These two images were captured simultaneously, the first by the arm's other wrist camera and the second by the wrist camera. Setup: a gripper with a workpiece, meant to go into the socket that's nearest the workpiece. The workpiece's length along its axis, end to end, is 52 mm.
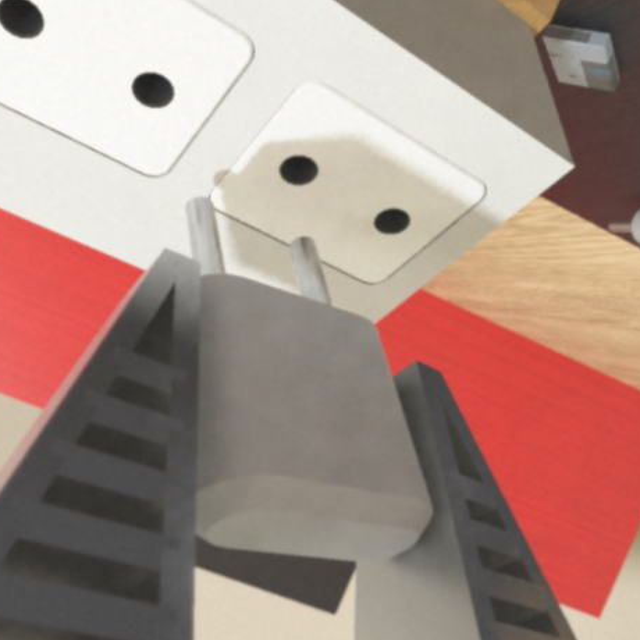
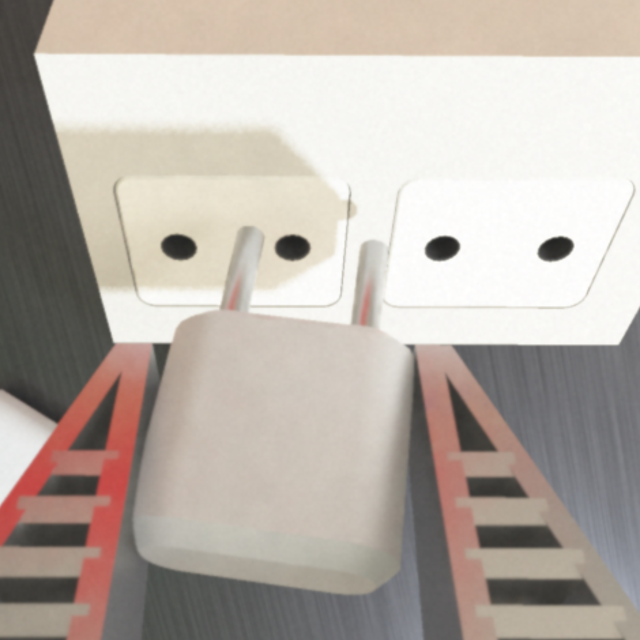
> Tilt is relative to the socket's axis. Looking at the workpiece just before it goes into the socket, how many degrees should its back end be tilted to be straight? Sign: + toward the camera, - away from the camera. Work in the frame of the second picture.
+6°
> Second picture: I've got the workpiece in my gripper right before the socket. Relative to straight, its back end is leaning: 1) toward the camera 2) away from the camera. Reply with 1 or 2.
2
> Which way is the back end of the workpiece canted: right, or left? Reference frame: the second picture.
It's canted left.
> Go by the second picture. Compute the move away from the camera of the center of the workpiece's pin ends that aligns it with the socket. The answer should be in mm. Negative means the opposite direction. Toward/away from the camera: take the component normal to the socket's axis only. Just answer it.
+8.5
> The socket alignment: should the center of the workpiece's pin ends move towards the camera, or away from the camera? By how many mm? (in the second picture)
away, 8.5 mm
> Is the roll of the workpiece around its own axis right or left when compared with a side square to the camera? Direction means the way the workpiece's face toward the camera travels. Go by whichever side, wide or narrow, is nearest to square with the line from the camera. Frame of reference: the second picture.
left
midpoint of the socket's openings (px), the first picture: (347, 197)
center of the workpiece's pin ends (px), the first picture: (252, 225)
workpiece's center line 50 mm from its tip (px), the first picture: (315, 522)
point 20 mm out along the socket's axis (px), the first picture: (352, 291)
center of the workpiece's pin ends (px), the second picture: (312, 239)
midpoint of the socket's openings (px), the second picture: (235, 247)
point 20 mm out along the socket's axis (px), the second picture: (230, 339)
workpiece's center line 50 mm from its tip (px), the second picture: (259, 554)
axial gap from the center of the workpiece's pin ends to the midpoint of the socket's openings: 6.8 mm
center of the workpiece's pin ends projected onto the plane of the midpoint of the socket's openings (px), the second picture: (311, 209)
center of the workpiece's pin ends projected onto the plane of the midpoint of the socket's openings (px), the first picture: (254, 195)
